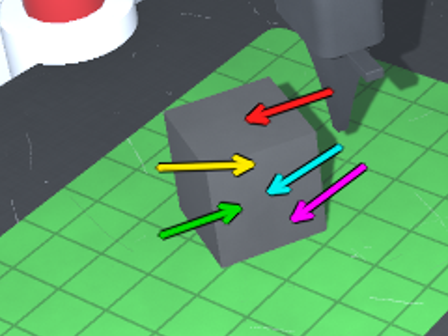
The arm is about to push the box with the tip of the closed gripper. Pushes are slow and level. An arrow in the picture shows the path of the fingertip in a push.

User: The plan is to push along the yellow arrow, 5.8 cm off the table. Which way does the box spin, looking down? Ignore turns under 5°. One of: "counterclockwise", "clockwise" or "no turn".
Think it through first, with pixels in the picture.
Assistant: The push goes from [159, 167] to [250, 164].
In the picture, it goes mostly right.
The center of mass is at [245, 171]. Projected to the push's height, it's at [240, 137].
The push's line passes below the center of mass.
Pushing right, below the center of mass, turns it counterclockwise.
Answer: counterclockwise
